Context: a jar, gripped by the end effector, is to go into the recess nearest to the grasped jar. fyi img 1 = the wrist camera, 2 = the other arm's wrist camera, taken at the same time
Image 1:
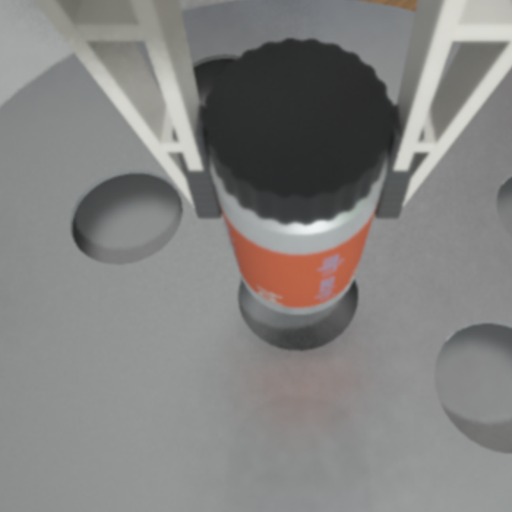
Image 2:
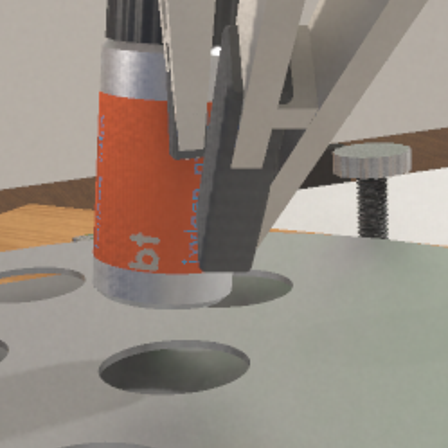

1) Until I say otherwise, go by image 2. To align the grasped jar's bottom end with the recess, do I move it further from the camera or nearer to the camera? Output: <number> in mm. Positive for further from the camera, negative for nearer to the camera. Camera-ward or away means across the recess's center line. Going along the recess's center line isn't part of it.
0.3

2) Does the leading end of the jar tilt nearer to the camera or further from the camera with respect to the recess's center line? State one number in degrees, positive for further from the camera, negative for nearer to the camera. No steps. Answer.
-1.5

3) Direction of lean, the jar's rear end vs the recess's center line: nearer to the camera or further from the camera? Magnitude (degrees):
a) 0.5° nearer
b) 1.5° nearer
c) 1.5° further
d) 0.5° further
c

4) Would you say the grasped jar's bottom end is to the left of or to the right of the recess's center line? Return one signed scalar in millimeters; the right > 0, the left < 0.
-2.0

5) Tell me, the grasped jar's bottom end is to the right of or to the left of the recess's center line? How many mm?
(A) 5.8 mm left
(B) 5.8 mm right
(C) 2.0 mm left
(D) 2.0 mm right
C

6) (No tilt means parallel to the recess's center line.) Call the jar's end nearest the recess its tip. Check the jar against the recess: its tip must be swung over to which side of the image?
Right

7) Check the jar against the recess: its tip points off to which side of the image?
Left
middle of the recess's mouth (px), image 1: (298, 291)
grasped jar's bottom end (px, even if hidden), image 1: (298, 258)
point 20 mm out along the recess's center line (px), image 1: (297, 265)
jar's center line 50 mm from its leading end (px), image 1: (298, 183)
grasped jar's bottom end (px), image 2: (161, 291)
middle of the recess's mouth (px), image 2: (173, 365)
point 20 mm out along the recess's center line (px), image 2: (168, 295)
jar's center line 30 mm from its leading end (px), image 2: (167, 181)
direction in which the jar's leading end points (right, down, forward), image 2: [-0.04, 0.97, 0.26]
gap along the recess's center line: 21.3 mm
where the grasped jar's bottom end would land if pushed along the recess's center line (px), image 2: (166, 366)
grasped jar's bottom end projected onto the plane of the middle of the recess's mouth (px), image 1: (298, 286)

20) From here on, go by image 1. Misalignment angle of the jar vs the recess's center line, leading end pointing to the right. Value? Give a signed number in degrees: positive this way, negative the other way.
-0.2
